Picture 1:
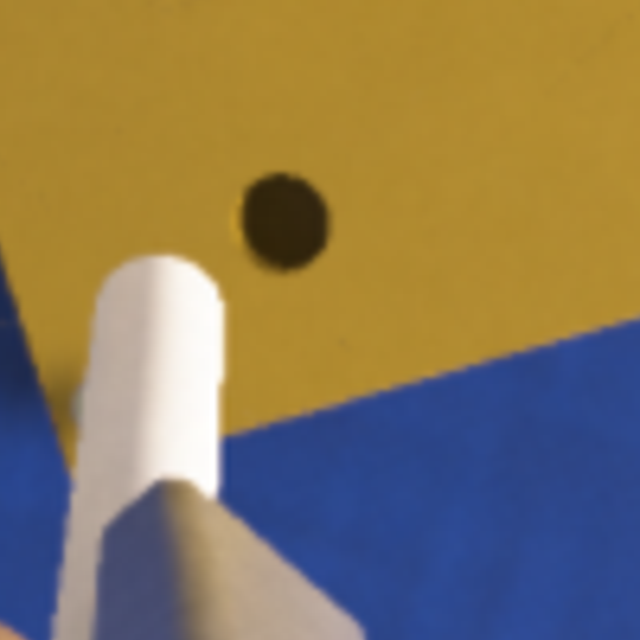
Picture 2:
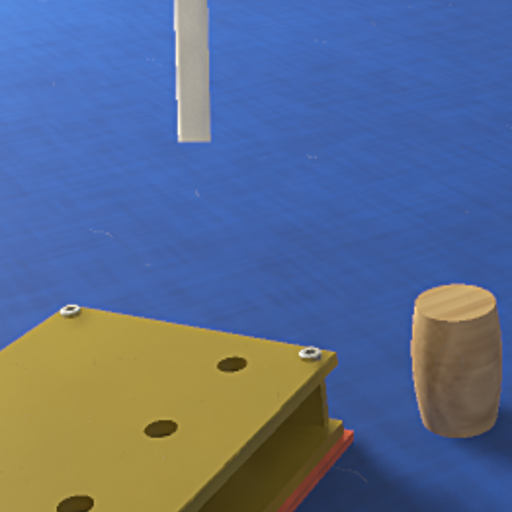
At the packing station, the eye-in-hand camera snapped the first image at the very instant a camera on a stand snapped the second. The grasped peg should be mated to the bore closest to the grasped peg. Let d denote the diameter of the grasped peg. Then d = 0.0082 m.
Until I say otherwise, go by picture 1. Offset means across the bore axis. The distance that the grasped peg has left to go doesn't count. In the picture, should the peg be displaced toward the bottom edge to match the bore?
Yes
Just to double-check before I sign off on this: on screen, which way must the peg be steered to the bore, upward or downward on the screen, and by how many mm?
Downward, 0.9 mm
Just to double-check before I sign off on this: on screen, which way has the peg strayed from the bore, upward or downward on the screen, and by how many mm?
Upward, 0.9 mm
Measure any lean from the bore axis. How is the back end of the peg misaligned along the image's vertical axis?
Tilted down
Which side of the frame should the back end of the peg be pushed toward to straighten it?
Left
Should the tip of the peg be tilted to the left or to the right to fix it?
The tip should be tilted to the right.
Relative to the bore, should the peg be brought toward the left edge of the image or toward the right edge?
It should be brought toward the left edge.
